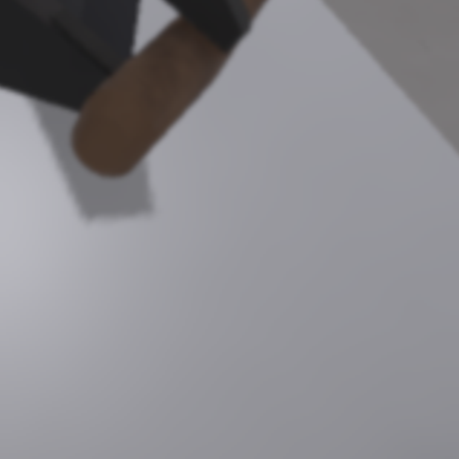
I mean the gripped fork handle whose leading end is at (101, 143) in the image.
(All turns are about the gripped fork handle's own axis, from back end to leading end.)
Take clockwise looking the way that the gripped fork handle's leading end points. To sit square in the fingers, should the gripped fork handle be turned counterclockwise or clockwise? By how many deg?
Counterclockwise, 13.6°
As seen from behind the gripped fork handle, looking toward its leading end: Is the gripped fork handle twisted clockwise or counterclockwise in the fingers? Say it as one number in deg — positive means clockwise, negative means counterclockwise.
13.6
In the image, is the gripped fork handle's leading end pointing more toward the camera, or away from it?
Toward
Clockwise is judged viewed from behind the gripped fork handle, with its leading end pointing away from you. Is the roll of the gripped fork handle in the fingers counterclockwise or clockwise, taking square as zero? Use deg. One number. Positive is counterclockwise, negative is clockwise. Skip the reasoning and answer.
-13.6
